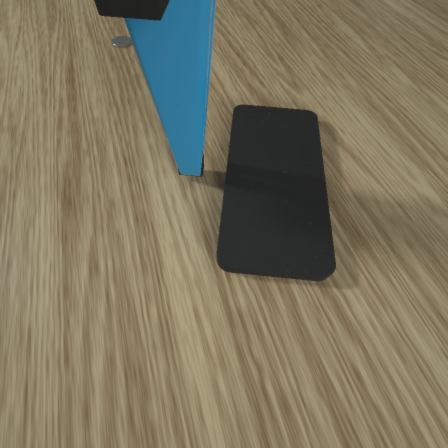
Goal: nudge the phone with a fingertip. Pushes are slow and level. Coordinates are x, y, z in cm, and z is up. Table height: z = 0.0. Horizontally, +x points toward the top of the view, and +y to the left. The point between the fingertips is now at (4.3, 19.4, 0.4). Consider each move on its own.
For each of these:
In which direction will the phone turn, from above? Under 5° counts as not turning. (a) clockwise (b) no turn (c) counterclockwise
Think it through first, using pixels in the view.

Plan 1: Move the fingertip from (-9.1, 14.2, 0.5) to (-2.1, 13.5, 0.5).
Center of mass: (274, 177)
Path: (273, 359) to (273, 243)
Looking along the push, its line passes 0.1 cm left of the center of mass.
That leaves almost no lever to turn it.
Answer: b

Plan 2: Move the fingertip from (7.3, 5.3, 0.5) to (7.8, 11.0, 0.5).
Center of mass: (274, 177)
Path: (358, 146) to (291, 140)
Looking along the push, its line passes 4.3 cm right of the center of mass.
Pushing on the right turns it counterclockwise.
Answer: c

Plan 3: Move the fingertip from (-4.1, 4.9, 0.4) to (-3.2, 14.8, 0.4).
Center of mass: (274, 177)
Path: (407, 273) to (254, 258)
Looking along the push, its line passes 7.0 cm left of the center of mass.
Pushing on the left turns it clockwise.
Answer: a
